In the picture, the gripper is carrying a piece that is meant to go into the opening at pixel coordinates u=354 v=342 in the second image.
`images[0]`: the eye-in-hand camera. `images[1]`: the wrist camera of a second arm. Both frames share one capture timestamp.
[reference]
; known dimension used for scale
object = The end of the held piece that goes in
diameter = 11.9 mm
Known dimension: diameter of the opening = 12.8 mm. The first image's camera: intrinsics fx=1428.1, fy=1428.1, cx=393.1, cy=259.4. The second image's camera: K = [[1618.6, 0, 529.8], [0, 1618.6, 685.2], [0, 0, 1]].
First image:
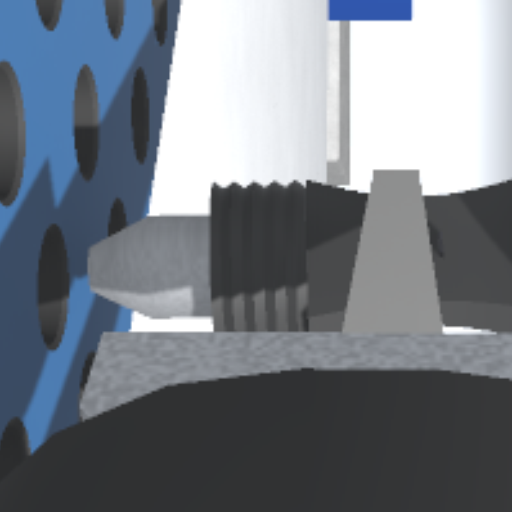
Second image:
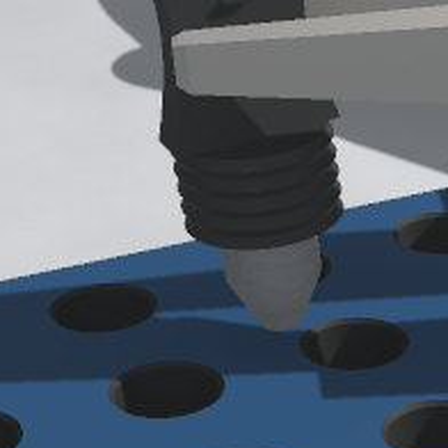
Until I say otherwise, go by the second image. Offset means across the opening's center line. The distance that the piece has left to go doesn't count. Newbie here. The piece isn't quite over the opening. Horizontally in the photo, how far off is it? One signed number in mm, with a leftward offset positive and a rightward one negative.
+8.9 mm

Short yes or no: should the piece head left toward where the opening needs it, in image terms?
No

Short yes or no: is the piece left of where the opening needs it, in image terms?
Yes

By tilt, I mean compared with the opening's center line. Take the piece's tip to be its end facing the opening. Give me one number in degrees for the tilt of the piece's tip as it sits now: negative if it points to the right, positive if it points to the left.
-3.8°

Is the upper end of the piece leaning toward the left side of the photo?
Yes

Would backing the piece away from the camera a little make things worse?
Yes

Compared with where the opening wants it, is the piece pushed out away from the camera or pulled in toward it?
Pushed out

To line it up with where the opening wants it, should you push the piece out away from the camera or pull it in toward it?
Pull in
